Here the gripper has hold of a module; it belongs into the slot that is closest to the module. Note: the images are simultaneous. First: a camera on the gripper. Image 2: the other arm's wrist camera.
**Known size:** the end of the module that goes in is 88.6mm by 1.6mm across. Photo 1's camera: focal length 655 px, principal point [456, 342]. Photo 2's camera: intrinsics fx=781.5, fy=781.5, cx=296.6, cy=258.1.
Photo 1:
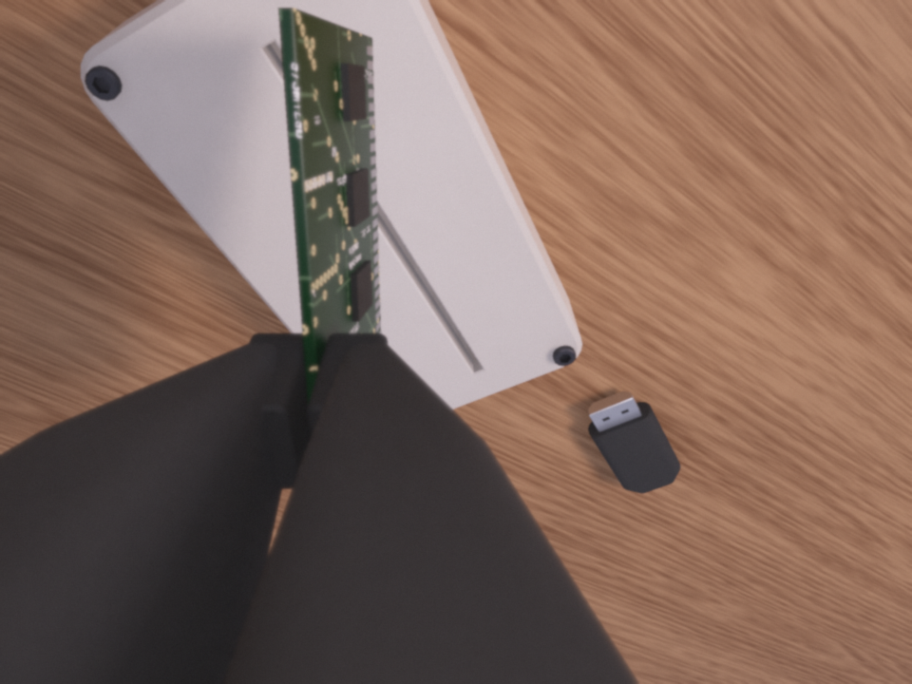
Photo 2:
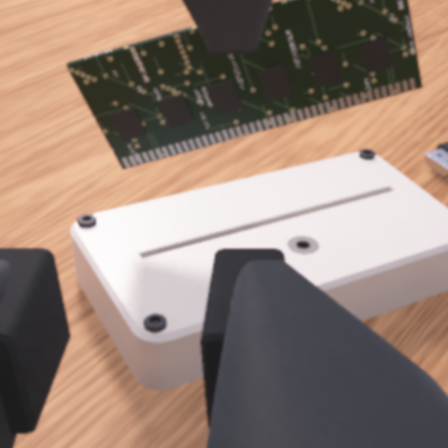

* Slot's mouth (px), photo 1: [392, 238]
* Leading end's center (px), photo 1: [376, 312]
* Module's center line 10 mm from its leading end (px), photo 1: [362, 331]
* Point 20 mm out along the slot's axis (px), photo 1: [390, 292]
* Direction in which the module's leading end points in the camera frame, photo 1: [0.11, -0.35, 0.93]
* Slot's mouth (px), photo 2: [277, 218]
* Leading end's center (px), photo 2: [269, 128]
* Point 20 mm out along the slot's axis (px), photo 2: [280, 162]
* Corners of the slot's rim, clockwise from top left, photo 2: [142, 251], [387, 186], [392, 190], [146, 256]
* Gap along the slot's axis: 32 mm
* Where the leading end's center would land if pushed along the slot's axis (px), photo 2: [264, 222]
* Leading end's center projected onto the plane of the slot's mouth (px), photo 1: [382, 222]

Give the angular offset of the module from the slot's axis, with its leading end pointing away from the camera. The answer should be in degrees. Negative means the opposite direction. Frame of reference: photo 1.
18

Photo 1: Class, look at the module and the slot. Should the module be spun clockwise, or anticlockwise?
anticlockwise

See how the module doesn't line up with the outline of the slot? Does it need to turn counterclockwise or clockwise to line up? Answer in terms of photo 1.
counterclockwise

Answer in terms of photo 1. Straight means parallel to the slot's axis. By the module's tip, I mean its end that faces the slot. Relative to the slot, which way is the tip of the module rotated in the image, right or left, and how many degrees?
Right, 11 degrees

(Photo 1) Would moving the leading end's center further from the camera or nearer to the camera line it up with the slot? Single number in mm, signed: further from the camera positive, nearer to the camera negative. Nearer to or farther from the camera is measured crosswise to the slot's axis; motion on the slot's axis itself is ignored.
4

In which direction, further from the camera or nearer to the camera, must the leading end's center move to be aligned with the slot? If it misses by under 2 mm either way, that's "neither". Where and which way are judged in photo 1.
Further

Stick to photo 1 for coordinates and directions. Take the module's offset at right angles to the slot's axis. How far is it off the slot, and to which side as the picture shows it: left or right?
2 mm to the left

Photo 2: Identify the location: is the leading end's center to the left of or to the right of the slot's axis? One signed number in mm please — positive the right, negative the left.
-4

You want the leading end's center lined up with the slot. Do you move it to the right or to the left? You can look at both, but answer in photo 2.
Right

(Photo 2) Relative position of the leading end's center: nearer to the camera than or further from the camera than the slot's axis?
Nearer

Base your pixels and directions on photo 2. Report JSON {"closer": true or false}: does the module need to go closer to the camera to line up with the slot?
{"closer": false}
